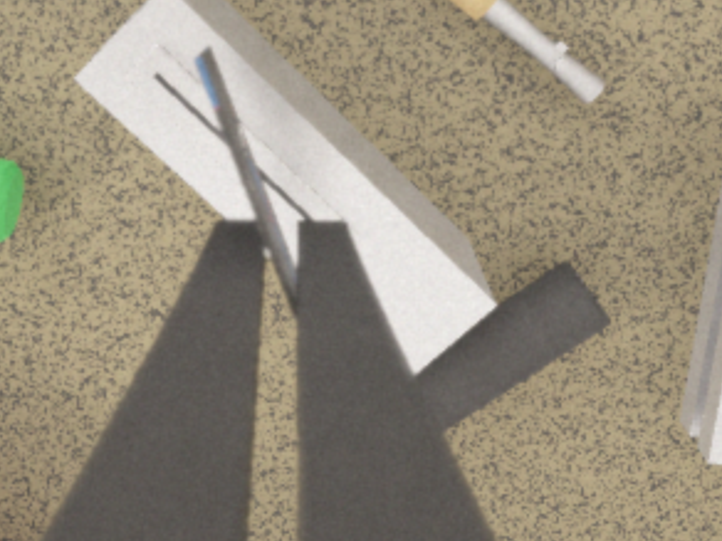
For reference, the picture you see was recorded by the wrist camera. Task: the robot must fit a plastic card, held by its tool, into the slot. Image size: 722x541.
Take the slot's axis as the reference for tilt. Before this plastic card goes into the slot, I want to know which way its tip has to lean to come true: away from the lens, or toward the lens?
Toward the lens
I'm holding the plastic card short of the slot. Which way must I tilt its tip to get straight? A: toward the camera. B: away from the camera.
A
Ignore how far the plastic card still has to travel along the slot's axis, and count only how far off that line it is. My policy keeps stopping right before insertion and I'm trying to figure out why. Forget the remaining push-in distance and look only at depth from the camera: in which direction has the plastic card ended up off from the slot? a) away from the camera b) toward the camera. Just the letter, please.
b
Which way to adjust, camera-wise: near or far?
Far.
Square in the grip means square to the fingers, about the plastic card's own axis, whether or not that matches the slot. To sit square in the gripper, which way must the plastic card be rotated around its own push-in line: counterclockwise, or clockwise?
It must be rotated clockwise, by 21.2 degrees.
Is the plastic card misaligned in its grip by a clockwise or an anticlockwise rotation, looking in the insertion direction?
Anticlockwise
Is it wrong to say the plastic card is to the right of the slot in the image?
No
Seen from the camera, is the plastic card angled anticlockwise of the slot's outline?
No
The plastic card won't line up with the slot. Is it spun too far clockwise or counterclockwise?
It's spun 24.6° too far clockwise.
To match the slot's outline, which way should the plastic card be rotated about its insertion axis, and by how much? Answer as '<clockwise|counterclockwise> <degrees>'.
counterclockwise 24.6
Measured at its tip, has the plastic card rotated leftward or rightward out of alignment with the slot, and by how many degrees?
Leftward, 2.6°
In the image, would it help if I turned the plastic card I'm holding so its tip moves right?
Yes
